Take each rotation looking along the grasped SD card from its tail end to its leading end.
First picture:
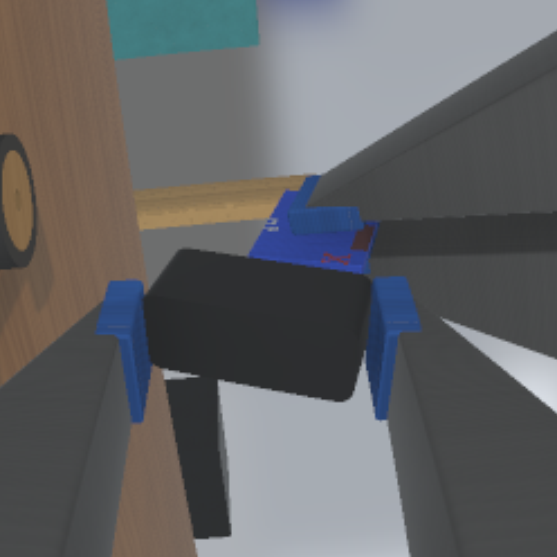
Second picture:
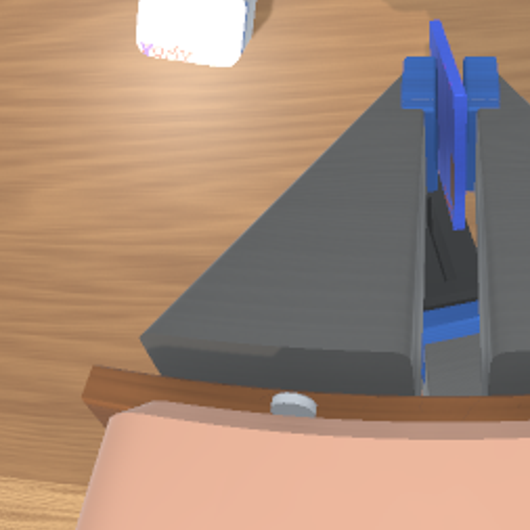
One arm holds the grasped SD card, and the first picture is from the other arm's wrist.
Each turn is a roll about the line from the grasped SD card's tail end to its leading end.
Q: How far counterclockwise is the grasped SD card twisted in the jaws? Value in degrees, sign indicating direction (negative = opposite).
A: 11
